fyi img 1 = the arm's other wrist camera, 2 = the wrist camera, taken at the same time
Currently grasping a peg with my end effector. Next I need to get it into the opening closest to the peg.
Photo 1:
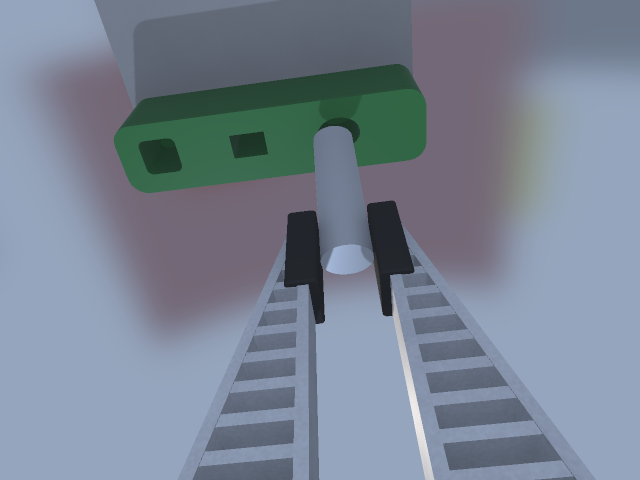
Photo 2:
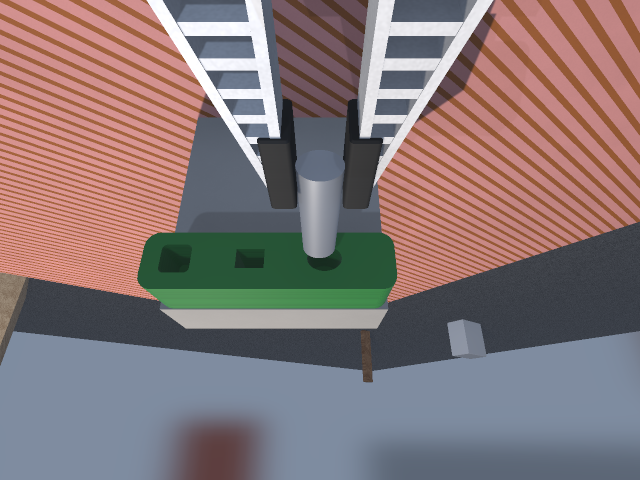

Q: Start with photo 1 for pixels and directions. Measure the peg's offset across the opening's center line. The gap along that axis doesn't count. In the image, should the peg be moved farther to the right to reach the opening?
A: Yes
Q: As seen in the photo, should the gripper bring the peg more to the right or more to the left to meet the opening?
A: It should bring it more to the right.
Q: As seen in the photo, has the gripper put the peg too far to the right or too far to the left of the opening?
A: It has put it too far to the left.
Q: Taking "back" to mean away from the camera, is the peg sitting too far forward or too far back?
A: too far forward
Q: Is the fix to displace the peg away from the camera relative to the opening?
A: Yes
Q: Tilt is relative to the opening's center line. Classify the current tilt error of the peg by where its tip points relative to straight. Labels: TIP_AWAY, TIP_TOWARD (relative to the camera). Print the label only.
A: TIP_TOWARD
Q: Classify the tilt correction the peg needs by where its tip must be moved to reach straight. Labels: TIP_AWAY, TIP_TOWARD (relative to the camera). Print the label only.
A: TIP_AWAY
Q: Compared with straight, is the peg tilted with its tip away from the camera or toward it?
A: It's tilted with its tip toward the camera.
